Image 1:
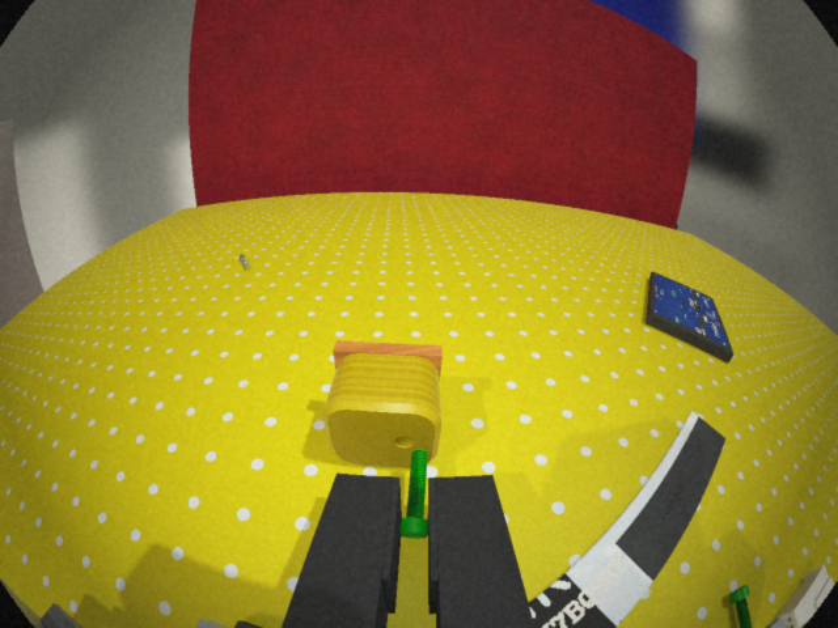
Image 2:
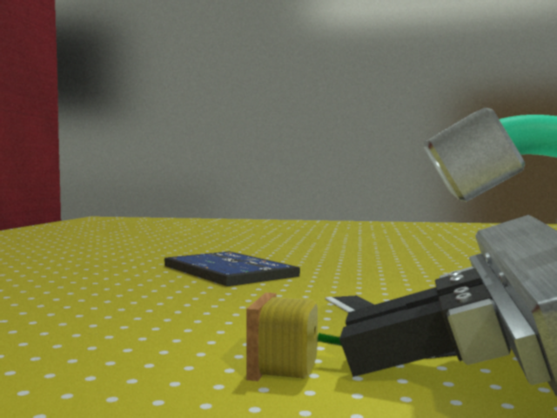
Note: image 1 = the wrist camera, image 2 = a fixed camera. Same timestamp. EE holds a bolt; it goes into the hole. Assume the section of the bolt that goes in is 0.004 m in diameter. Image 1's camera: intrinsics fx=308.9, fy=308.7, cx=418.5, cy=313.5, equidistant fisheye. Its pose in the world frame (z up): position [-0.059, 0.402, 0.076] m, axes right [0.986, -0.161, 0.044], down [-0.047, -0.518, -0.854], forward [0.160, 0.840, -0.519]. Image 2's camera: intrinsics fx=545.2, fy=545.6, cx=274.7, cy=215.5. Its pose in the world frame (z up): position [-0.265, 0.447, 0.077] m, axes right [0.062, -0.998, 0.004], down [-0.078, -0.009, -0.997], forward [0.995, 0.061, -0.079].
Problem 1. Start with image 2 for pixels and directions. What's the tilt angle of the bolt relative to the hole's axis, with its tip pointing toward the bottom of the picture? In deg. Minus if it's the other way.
-6
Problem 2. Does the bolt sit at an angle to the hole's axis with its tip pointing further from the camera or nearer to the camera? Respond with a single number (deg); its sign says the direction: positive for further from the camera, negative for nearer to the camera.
1
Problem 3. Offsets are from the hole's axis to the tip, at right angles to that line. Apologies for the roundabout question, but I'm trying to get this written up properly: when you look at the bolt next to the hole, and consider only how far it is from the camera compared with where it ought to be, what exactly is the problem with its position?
It's too far from the camera
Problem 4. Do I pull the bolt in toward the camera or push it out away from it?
Pull it in toward the camera, 4.6 mm.
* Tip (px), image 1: x=419, y=452
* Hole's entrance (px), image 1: x=404, y=442
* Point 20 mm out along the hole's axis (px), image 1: x=400, y=519
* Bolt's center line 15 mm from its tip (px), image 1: x=415, y=509
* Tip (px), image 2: x=318, y=337
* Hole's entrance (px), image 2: x=314, y=332
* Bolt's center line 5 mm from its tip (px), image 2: x=330, y=339
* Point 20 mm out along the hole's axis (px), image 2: x=366, y=335
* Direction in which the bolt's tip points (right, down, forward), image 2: [-0.96, -0.13, 0.27]
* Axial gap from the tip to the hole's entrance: 0.7 mm
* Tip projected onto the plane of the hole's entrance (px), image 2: x=316, y=337
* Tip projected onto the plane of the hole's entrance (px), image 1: x=419, y=450
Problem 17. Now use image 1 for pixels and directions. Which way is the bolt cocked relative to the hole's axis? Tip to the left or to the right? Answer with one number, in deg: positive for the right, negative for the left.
3
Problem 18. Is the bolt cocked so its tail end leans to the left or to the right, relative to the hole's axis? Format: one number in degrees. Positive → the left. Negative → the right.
3
